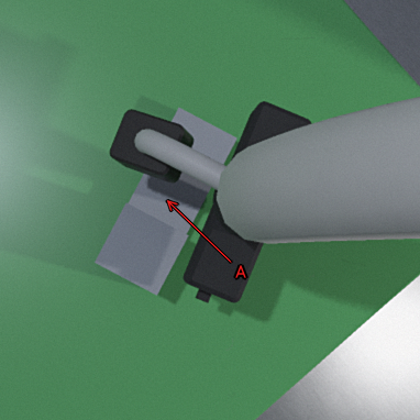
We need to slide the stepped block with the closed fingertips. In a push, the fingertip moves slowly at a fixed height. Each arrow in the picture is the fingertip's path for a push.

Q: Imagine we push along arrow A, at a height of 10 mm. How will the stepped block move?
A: It slides, and turns counterclockwise by about 20° (seen from above).
